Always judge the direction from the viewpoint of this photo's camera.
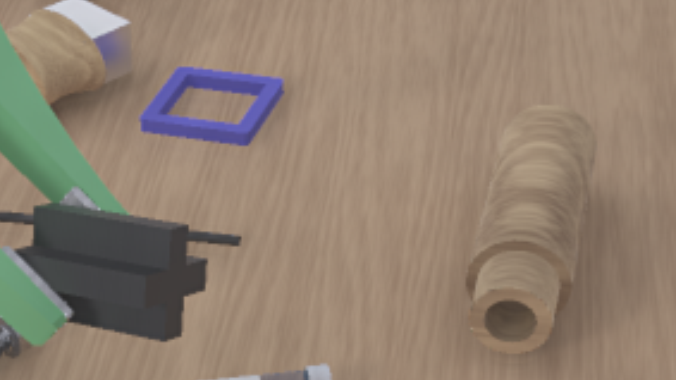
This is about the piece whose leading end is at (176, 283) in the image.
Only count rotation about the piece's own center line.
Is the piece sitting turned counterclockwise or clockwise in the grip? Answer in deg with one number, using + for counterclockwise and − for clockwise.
-21.4
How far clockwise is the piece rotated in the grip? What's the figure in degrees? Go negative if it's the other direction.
21.4
